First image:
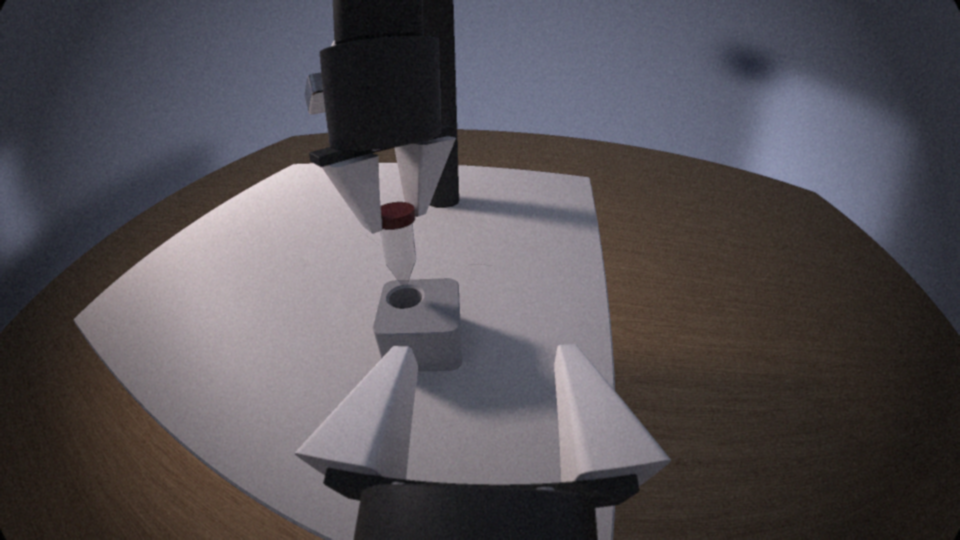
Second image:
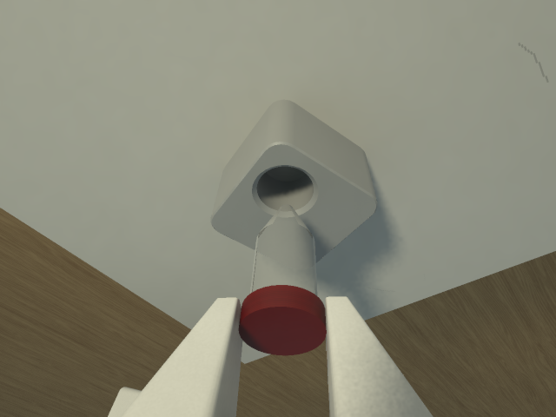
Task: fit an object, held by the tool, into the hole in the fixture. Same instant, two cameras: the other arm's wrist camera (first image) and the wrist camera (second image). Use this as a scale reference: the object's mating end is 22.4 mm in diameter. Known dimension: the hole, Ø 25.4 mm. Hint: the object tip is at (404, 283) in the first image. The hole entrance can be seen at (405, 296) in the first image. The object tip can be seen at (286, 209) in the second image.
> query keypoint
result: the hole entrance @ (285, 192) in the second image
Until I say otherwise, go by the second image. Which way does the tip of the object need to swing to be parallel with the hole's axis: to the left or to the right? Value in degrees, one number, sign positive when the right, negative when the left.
0.1
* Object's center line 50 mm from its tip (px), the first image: (395, 221)
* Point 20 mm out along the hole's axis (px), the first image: (401, 273)
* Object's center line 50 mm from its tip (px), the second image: (283, 310)
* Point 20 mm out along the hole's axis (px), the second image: (283, 223)
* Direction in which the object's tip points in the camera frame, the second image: [0.04, -0.65, 0.76]
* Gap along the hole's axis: 11.3 mm
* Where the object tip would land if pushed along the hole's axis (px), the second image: (287, 192)
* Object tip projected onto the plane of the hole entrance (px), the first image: (406, 295)
